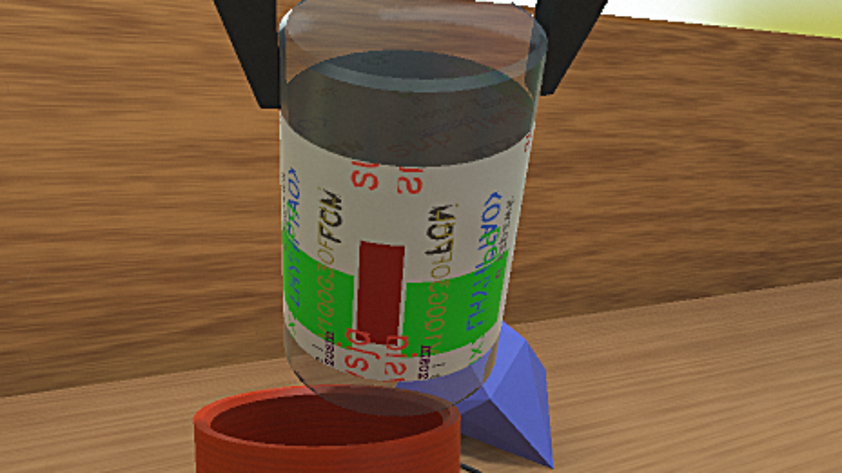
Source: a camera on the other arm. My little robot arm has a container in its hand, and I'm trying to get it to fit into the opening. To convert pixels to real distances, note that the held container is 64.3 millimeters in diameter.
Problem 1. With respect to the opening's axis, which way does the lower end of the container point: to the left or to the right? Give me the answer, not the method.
left

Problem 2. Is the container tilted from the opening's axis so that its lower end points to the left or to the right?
left

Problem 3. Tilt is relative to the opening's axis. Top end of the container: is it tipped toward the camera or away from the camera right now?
toward

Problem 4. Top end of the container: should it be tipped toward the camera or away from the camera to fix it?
away

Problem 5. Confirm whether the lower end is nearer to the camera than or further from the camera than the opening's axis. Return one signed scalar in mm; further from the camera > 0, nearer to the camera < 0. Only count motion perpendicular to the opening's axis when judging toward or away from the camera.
14.7
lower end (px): (389, 347)
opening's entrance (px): (326, 412)
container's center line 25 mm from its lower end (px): (394, 281)
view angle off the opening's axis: 76.1°
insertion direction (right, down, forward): [0.02, 0.98, 0.19]
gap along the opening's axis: 16.4 mm
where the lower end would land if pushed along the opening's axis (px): (390, 400)
